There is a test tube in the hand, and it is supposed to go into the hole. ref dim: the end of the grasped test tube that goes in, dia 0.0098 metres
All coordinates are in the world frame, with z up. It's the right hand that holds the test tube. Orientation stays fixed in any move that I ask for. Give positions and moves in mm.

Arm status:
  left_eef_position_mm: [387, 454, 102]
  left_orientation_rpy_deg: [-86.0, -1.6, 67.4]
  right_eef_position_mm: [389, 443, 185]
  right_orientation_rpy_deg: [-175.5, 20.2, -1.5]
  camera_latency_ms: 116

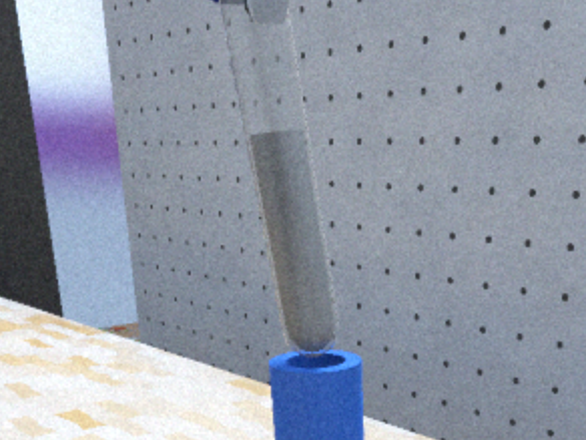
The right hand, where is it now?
[389, 443, 185]
